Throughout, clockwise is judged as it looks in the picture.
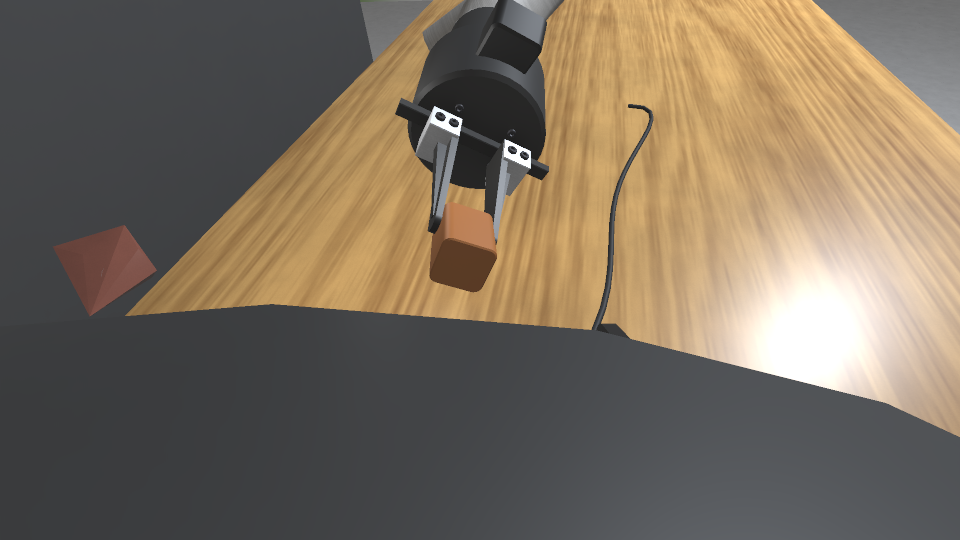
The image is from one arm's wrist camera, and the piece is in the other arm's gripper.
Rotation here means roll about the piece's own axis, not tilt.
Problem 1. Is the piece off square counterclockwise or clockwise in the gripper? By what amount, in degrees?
Counterclockwise, 5°
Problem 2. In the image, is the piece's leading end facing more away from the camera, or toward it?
Toward
